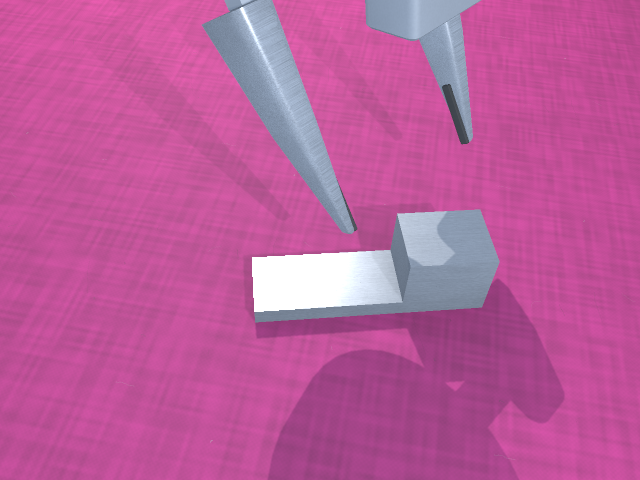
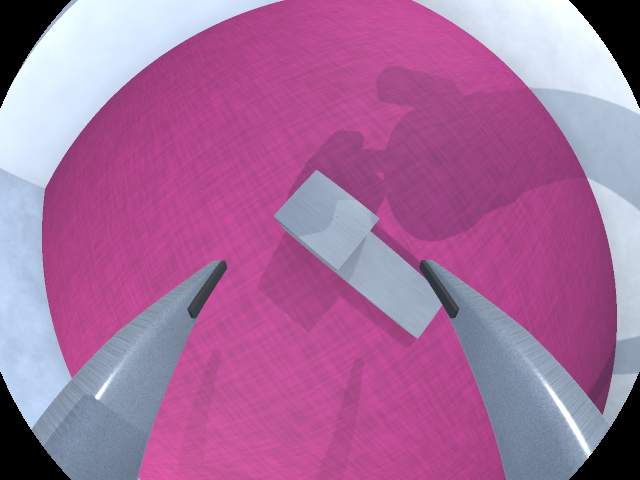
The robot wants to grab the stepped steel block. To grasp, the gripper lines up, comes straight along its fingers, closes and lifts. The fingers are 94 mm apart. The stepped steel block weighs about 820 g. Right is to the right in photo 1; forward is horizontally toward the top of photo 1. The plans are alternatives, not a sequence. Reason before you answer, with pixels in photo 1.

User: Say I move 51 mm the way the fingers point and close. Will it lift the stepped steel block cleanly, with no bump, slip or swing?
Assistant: Open fingertips: (389, 311) and (489, 221)
Their height above the table: 18 mm
Way in: clear.
The fingers overlap it by 30 mm from their tips.
Width at the pads: 60 mm
Once gripped, the pads press on it head-on.
Weight: about 820 g
Center of mass: (405, 268)
The pads can hold that.
Answer: Yes.

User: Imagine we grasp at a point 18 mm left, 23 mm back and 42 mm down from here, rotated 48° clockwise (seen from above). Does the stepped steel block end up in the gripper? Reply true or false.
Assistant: Open fingertips: (291, 262) and (458, 270)
Their height above the table: 18 mm
Way in: a finger hits the stepped steel block at (466, 218).
Answer: false

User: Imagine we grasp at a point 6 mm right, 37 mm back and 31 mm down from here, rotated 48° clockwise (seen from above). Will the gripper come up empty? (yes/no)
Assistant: Open fingertips: (334, 270) and (510, 279)
Their height above the table: 29 mm
Way in: clear.
The fingers overlap it by 17 mm from their tips.
Width at the pads: 48 mm
Once gripped, the pads press on it head-on.
Weight: about 820 g
Center of mass: (405, 268)
The pads can hold that.
Answer: no

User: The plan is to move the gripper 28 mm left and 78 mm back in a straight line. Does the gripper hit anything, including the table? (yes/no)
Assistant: Path of the gripper's tip: (413, 183) to (368, 301)
Height above the table: 60 mm to 60 mm
Nothing is in the way.
Answer: no

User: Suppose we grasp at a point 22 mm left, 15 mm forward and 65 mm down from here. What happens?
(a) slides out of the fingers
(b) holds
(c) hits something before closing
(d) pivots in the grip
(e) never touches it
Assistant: Open fingertips: (308, 284) and (407, 205)
Their height above the table: -6 mm
Way in: a finger hits the stepped steel block at (291, 257).
Answer: c

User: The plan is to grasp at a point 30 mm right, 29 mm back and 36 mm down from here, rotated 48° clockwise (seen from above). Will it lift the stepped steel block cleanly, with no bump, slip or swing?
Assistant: Open fingertips: (377, 265) and (548, 274)
Their height above the table: 24 mm
Way in: clear.
The fingers overlap it by 22 mm from their tips.
Width at the pads: 49 mm
Once gripped, the pads press on it about 5° from head-on.
Weight: about 820 g
Center of mass: (405, 268)
The pads can hold that.
Answer: Yes
